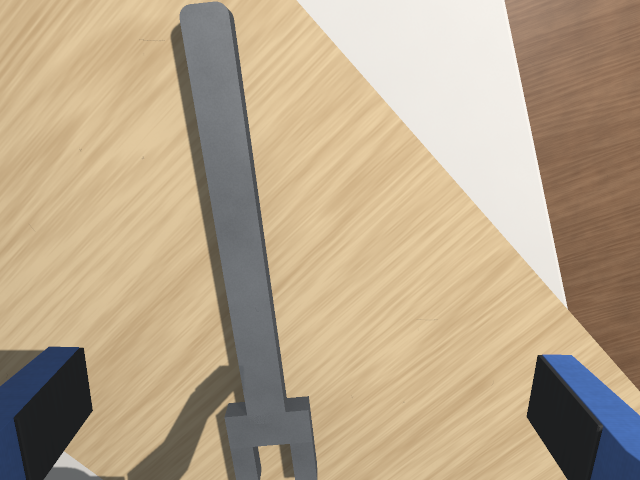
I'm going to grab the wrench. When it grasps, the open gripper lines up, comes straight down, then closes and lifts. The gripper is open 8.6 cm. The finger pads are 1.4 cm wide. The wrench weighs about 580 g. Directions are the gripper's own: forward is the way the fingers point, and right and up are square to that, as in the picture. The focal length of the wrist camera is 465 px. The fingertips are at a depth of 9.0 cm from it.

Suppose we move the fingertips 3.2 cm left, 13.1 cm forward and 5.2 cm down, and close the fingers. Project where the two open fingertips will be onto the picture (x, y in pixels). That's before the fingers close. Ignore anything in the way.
(161, 315) and (335, 318)

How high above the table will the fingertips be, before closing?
1.8 cm

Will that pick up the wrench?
No.
